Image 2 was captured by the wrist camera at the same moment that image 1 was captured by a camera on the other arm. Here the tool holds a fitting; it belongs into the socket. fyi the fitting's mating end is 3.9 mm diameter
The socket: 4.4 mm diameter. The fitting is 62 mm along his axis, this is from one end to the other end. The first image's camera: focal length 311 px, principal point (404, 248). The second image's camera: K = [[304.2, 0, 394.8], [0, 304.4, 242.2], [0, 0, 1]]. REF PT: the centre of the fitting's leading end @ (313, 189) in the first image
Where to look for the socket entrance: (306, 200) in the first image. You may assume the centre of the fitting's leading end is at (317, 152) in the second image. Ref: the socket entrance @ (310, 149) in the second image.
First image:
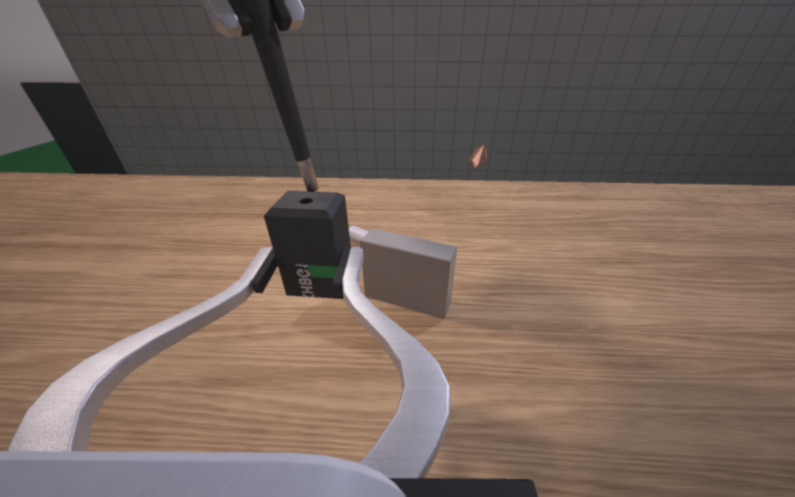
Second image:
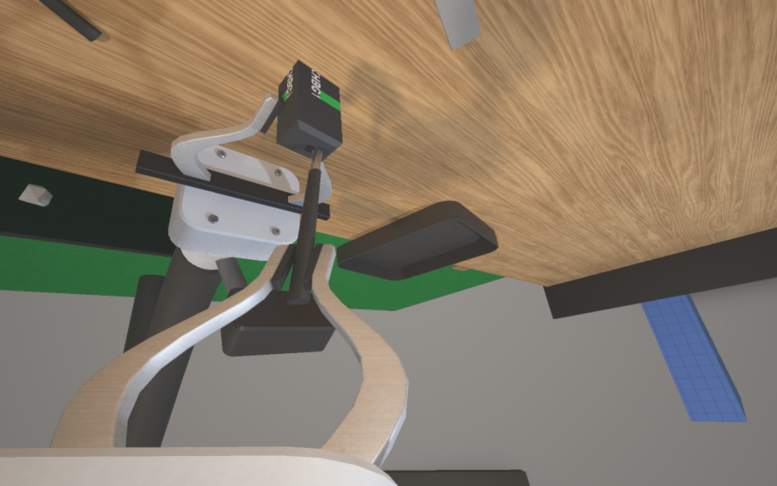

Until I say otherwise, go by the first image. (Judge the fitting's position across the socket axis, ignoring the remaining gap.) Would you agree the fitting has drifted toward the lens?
No
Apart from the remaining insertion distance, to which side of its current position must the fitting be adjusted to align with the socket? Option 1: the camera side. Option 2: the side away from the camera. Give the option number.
1
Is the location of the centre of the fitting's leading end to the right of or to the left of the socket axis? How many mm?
Right, 2.7 mm
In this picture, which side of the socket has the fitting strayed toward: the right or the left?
It has strayed toward the right.
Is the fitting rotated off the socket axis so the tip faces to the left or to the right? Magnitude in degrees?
Right, 7°
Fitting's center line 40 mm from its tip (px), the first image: (266, 39)
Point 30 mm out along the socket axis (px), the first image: (286, 96)
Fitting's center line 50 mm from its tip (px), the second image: (302, 266)
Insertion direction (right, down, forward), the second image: [-0.12, -0.92, 0.38]
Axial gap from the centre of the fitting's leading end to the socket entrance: 2.7 mm
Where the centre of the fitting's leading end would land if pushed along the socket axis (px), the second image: (317, 146)
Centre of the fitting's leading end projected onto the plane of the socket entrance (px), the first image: (314, 197)
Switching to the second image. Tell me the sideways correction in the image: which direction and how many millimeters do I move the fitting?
Left, 3.0 mm
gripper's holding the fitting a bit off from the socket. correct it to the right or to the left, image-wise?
to the left
